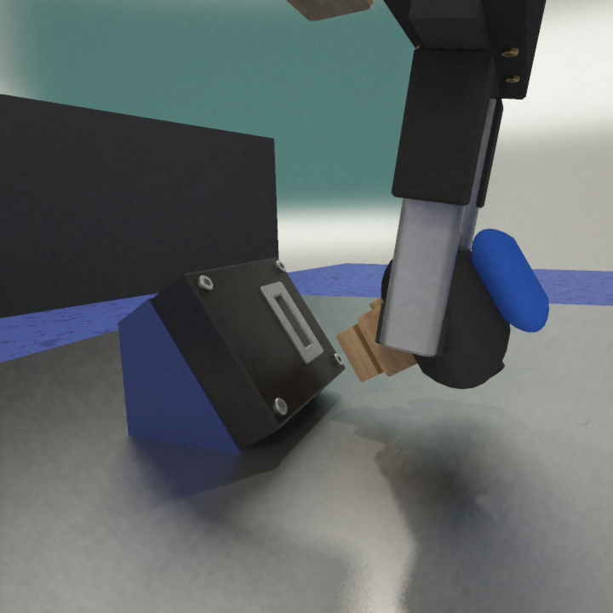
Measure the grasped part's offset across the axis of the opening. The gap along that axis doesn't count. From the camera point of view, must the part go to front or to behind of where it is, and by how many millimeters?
To front, 9.7 mm
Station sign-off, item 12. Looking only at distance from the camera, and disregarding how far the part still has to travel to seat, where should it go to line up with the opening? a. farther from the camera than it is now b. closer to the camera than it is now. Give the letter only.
b
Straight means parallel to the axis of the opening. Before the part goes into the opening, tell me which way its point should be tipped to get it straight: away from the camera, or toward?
Away
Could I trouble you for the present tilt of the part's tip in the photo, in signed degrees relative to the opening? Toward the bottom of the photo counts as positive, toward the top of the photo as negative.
-3.2°
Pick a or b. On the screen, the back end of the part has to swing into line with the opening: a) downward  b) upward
b
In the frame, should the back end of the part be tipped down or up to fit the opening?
up
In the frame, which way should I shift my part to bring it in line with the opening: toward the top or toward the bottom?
top
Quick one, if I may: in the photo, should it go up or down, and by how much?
Up, 24.6 mm
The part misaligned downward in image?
Yes
